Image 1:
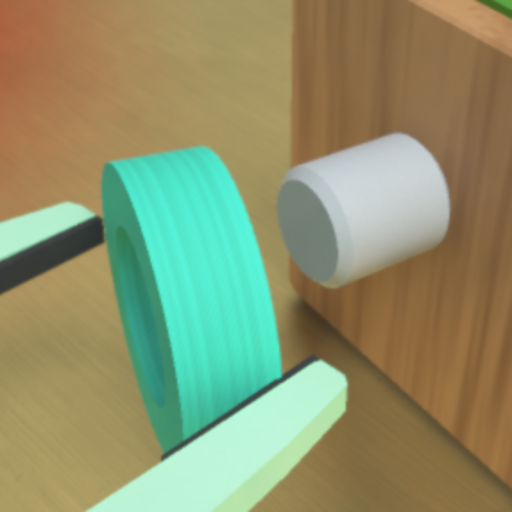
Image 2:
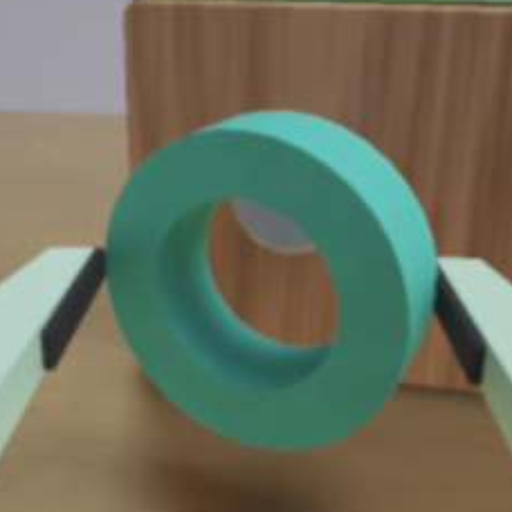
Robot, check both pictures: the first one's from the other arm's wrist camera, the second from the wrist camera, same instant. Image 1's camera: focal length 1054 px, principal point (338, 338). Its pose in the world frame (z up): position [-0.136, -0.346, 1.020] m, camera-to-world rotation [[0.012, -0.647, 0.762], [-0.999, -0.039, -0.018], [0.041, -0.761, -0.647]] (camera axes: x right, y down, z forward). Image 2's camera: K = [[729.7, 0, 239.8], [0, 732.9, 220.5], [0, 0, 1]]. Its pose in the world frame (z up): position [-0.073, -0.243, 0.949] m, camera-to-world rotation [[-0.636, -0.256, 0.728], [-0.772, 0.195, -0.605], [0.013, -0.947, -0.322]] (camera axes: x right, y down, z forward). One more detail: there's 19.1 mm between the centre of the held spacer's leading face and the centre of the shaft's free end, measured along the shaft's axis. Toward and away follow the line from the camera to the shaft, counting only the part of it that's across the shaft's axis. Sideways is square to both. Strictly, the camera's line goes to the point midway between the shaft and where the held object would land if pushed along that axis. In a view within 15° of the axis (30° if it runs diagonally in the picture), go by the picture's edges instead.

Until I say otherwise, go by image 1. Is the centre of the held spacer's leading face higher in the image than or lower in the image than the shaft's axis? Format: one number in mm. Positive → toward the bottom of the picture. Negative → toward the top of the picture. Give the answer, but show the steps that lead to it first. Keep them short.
Leading end at (231, 297), shaft at (306, 231)
Gap along the axis ≈ 19.1 mm
Pushed straight on, it lands at (315, 264)
Its miss has a component of 33.7 px toward the bottom of the picture
Scale that way ≈ 5.2 px/mm
Offset = 33.7 / 5.2 = 6.5 mm
Answer: 6.5
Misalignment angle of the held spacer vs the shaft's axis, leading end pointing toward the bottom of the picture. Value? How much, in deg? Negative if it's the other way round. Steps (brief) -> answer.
Leading end at (231, 297)
10 mm back along its center line: (179, 308)
If it were straight, that would be at (184, 316)
The difference has a component of 8.5 px toward the top of the picture
At about 5.52 px/mm, that's 8.5 / 5.52 = 1.5 mm
Its back end leans asin(1.5 / 10) = 9° that way, so its leading end points toward the bottom of the picture
Answer: 9
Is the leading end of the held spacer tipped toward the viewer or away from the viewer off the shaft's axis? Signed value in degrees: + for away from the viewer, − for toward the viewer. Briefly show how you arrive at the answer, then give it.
If it were straight, the held spacer would be seen about 66° from end-on
It's seen about 77° from end-on
Its back end leans 77 - 66 = 11° away from the viewer, so its leading end points toward the viewer
Answer: -11
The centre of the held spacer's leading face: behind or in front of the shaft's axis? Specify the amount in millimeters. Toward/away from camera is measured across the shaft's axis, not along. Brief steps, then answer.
Image 1: leading end at (231, 297), shaft at (306, 231)
Image 2: leading end at (285, 262), shaft at (286, 201)
Let g be the gap along the axis, d the offset away from image 1's camera, and s the offset downward in image 1
s ≈ 6.5 mm
In image 1 it looks 17.3 mm out along the axis: 0.88 g + 0.48 d - 0.01 s = 17.3
In image 2 it looks 9.7 mm out along the axis: 0.34 g + 0.88 d + 0.33 s = 9.7
Solving: g = 19.1 mm, d = 1.2 mm
Answer: behind, 1.2 mm
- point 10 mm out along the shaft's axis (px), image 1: (262, 247)
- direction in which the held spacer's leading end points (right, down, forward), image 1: [0.93, -0.22, 0.31]
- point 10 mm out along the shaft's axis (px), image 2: (277, 216)
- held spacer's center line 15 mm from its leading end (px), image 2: (248, 292)
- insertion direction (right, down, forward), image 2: [0.24, -0.31, 0.92]
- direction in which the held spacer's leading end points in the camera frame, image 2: [0.46, -0.29, 0.84]
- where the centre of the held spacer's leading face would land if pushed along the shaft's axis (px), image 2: (301, 229)
